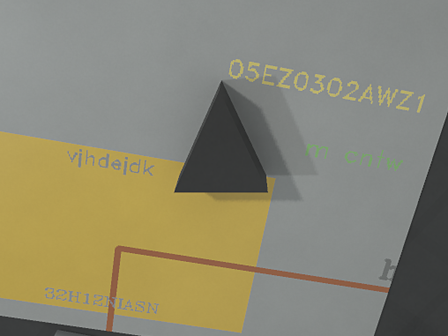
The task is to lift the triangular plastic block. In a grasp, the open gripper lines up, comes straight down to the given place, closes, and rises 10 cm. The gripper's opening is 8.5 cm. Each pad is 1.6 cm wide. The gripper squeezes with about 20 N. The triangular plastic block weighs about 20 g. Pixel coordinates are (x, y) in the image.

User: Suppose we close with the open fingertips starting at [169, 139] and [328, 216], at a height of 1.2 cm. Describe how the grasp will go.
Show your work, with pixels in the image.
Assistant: Way in: clear.
The fingers overlap it by 1.0 cm from their tips.
Width at the pads: 3.8 cm
Once gripped, the pads press on it head-on.
Weight: about 20 g
Center of mass: [221, 152], 0.8 cm horizontally from the middle of where it's gripped
The pads can hold that.
Answer: It's held firmly, and lifts cleanly.
